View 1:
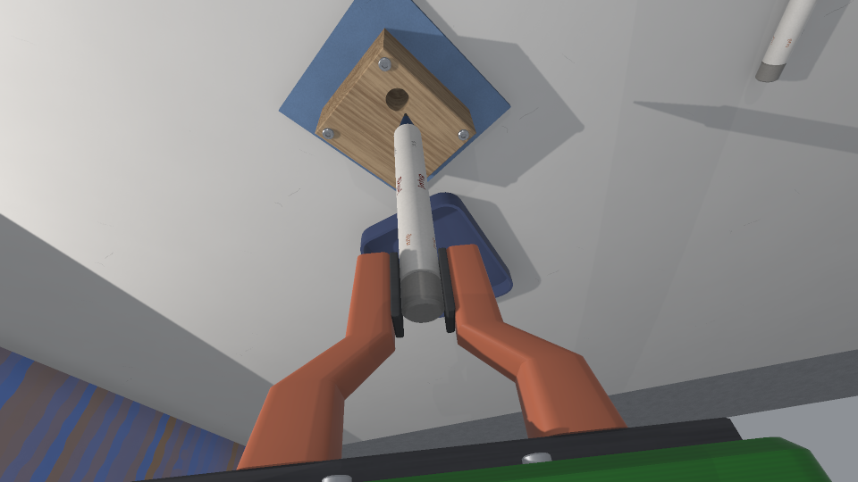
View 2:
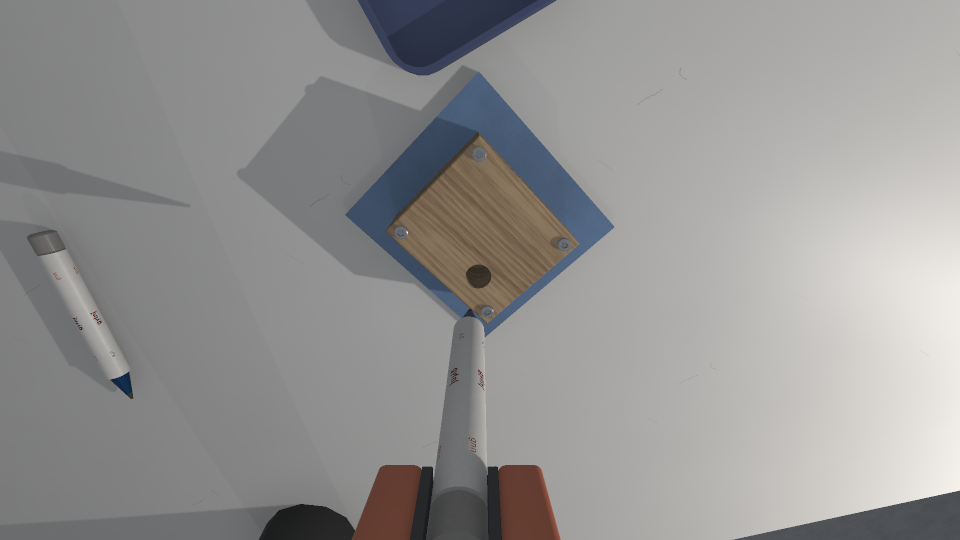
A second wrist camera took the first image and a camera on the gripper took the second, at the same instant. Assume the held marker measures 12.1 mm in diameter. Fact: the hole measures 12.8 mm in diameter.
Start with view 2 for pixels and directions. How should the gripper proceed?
Tilt the held marker's back end 3° to the far side, pivoting on its leading end. Shift the held marker 4.3 mm right and 4.5 mm to the near side. Then guide it straight in.
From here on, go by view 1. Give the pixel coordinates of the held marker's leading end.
(405, 114)
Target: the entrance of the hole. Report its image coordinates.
(397, 99)
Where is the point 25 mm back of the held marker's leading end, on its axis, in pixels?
(408, 143)
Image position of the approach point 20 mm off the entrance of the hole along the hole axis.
(397, 117)
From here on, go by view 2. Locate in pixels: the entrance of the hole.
(478, 276)
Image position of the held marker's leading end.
(470, 309)
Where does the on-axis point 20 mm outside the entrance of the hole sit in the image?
(479, 293)
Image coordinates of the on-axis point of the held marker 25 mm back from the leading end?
(468, 337)
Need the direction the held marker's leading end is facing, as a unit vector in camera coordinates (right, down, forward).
[0.00, -0.33, 0.94]
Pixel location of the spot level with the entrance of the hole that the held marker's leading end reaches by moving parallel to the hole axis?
(469, 285)
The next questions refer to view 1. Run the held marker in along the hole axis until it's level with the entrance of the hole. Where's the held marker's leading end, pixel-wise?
(404, 90)
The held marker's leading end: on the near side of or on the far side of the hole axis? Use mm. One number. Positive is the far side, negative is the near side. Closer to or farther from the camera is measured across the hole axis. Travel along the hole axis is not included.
-4.9
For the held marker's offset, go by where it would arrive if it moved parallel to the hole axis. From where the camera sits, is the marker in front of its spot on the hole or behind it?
in front
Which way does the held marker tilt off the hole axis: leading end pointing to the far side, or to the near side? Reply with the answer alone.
near side
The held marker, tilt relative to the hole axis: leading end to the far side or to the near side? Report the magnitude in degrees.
2° to the near side
